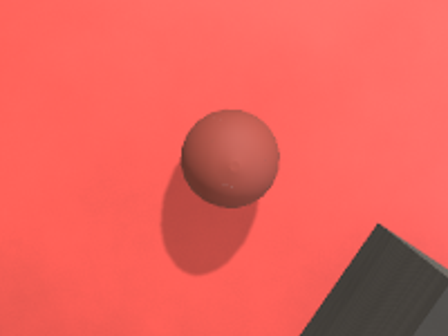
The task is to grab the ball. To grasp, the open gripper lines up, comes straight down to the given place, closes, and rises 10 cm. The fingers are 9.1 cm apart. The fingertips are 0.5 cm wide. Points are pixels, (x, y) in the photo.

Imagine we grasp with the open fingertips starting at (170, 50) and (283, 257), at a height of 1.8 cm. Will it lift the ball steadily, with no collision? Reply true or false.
true
